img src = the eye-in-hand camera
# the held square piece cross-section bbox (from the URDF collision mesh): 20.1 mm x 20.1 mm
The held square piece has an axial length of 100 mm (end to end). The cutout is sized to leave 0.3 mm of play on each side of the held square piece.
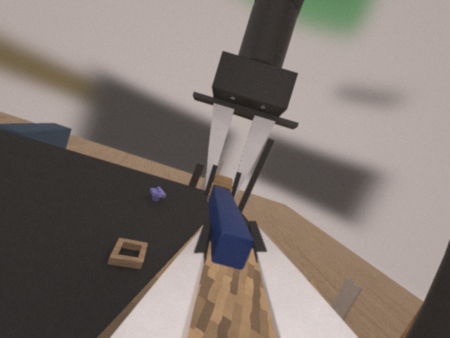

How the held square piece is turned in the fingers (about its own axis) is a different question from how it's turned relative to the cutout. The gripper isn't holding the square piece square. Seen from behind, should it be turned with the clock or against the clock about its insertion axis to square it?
It should be turned against the clock.
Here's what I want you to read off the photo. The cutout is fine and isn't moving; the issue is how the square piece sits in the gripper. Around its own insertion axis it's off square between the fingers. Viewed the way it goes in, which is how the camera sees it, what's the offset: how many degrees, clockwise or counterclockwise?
23 degrees clockwise
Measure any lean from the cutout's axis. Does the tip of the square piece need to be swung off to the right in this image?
Yes.
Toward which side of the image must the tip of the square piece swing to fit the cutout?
Right
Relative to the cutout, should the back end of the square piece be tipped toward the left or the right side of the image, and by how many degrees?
Toward the left side, 8 degrees
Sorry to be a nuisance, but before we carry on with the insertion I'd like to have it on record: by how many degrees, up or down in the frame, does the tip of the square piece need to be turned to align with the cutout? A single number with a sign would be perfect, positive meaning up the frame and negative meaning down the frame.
-4°
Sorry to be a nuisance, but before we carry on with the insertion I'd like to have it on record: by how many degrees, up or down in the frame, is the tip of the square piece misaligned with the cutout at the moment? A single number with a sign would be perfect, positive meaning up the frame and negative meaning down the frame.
+4°
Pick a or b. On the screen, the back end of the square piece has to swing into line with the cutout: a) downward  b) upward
b
